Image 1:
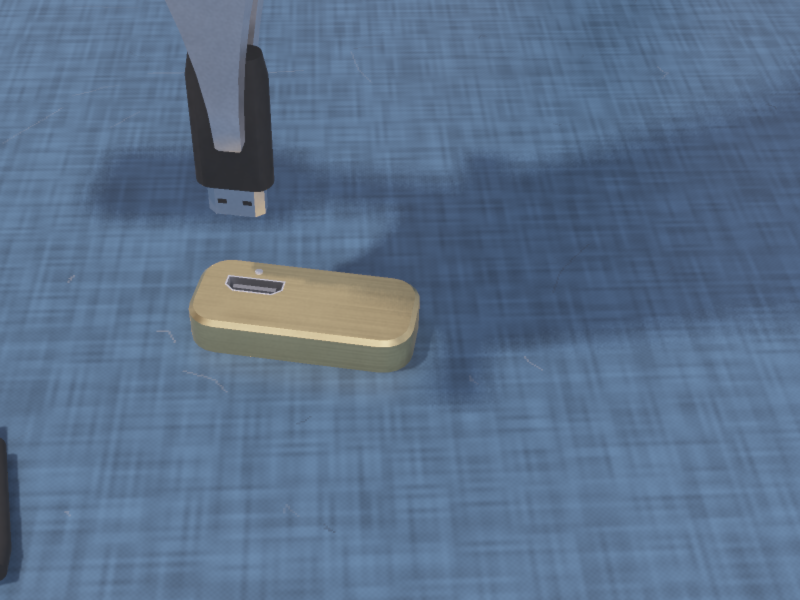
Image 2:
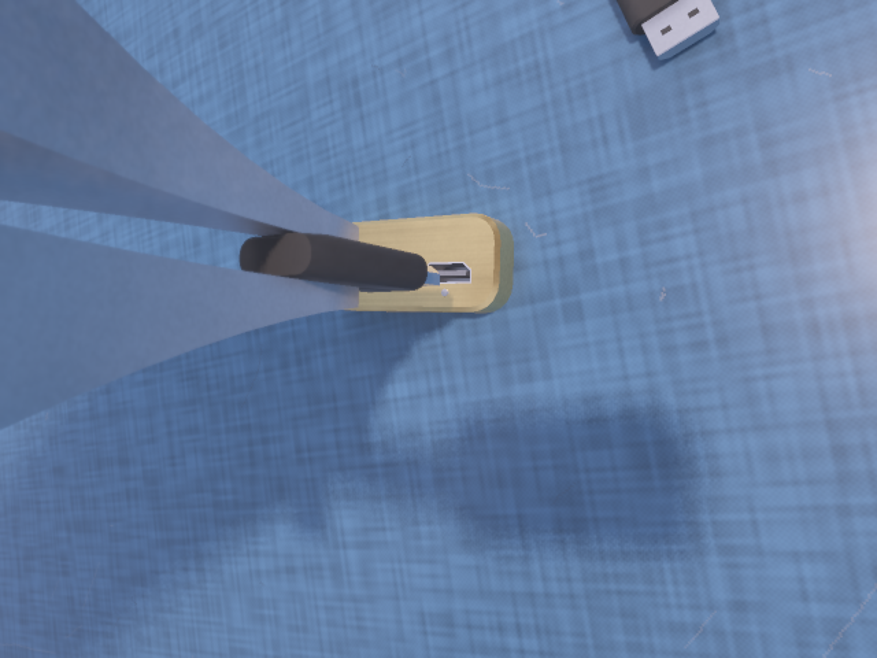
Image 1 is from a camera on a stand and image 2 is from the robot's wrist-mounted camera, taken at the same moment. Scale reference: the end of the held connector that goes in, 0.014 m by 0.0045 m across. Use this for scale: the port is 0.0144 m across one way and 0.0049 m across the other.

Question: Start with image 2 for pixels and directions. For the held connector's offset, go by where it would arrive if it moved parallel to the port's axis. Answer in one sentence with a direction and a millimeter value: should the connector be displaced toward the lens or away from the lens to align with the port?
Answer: It should be displaced 3.9 mm away from the lens.
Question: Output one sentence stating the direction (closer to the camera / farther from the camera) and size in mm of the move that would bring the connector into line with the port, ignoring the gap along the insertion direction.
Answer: Move it 3.9 mm farther from the camera.
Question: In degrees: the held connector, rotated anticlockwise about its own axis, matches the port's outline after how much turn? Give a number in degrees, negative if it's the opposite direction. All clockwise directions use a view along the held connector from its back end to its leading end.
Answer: -2
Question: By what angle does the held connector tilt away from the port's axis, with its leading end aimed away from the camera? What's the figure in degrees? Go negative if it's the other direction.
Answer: 0
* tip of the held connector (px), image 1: (238, 210)
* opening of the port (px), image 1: (254, 285)
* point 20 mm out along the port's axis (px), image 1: (249, 224)
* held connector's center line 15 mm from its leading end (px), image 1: (233, 160)
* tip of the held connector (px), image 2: (413, 277)
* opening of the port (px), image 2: (445, 272)
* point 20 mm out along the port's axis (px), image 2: (405, 265)
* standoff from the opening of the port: 21.7 mm
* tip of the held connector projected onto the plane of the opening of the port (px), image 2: (457, 283)
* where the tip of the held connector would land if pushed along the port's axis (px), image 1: (244, 276)
